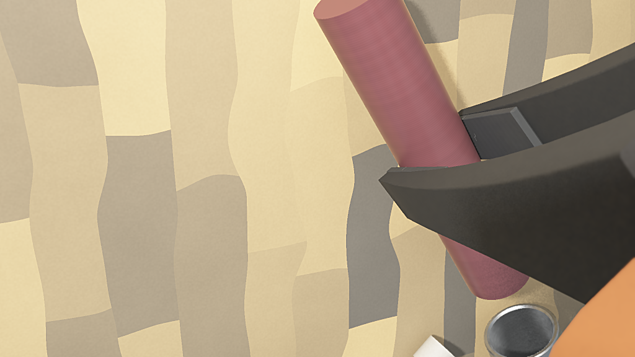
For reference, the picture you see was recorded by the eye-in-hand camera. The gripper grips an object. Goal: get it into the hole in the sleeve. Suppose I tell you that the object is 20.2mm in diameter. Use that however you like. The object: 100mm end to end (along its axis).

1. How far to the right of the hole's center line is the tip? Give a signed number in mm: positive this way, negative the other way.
+1
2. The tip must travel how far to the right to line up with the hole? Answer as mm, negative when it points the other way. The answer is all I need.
-1
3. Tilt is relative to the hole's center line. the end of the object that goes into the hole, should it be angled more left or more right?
left
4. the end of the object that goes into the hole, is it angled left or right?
right
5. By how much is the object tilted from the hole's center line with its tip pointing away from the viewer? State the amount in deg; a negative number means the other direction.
+2
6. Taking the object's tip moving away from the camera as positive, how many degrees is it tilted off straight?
2°
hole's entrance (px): [520, 331]
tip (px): [498, 274]
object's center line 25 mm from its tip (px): [468, 217]
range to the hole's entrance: 23.7 cm
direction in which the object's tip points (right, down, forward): [0.48, 0.72, 0.50]
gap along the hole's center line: 26 mm
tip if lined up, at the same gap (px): [496, 275]
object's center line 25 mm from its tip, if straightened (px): [472, 213]
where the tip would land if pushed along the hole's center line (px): [522, 329]
